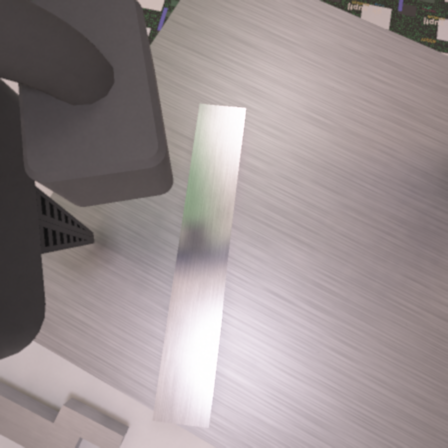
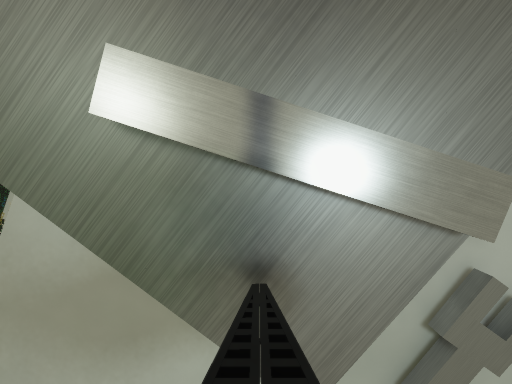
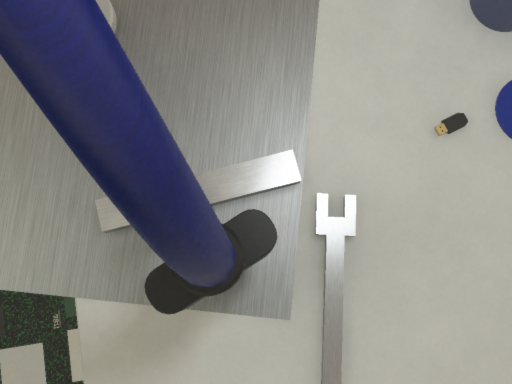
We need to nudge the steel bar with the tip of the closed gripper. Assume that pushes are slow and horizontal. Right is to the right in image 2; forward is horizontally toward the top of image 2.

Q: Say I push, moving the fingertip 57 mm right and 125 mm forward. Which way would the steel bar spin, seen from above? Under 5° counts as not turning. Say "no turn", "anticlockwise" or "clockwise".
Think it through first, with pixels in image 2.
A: The push goes from (259, 292) to (359, 79).
In image 2, it goes mostly up.
The center of mass is at (302, 147).
The push's line passes right of the center of mass.
Pushing up, right of the center of mass, turns it counterclockwise.
Answer: anticlockwise

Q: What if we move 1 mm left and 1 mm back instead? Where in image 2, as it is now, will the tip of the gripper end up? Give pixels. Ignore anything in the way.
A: (257, 293)
